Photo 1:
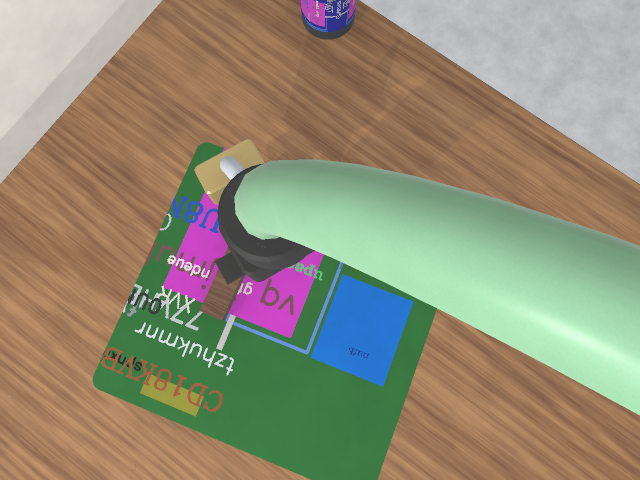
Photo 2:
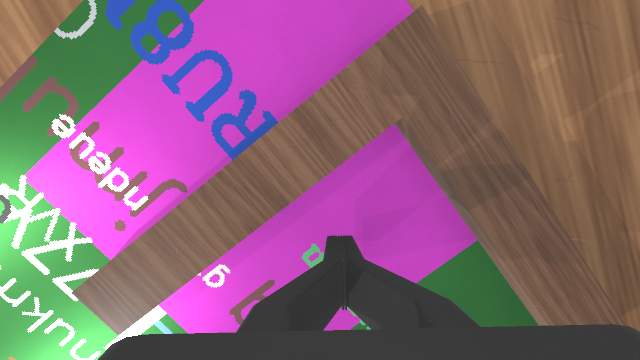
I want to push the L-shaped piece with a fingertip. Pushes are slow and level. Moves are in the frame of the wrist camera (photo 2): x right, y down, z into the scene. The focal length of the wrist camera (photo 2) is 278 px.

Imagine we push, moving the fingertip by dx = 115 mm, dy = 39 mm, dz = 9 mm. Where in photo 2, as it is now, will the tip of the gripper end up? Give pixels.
[597, 338]

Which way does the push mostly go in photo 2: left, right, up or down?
right

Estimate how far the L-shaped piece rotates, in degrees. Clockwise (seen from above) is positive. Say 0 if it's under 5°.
-9

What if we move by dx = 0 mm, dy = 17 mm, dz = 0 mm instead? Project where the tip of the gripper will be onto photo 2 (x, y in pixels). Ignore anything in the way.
[339, 299]

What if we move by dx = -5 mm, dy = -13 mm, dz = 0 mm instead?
[326, 225]
